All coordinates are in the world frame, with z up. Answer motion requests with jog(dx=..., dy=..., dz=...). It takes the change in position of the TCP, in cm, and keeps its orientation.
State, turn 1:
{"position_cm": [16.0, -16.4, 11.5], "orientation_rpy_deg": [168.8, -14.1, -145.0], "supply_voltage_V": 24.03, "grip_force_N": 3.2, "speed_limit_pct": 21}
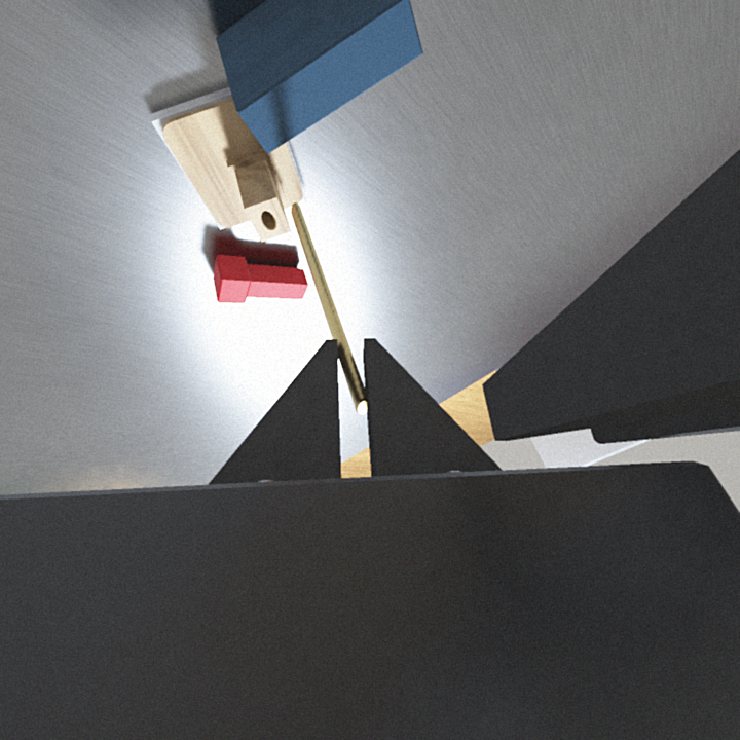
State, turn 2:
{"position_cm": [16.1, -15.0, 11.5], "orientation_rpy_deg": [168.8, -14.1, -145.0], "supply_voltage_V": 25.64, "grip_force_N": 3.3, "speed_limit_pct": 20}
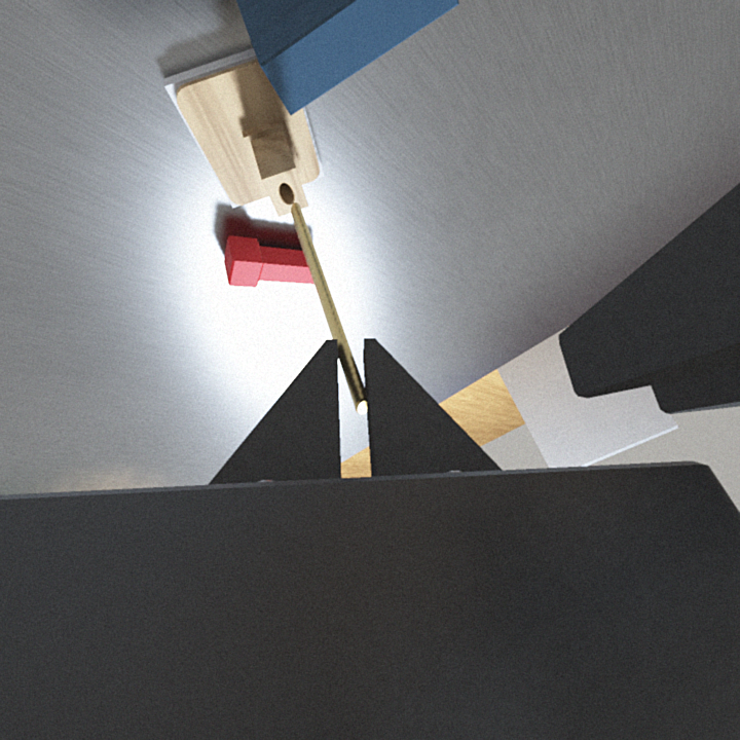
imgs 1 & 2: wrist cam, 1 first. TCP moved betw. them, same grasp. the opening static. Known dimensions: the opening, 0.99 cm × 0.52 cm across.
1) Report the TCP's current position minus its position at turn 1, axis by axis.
[0.1, 1.4, 0.0]

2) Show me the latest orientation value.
[168.8, -14.1, -145.0]

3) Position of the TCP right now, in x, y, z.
[16.1, -15.0, 11.5]

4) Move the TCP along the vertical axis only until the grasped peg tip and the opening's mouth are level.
jog(dx=0.0, dy=0.0, dz=-1.0)
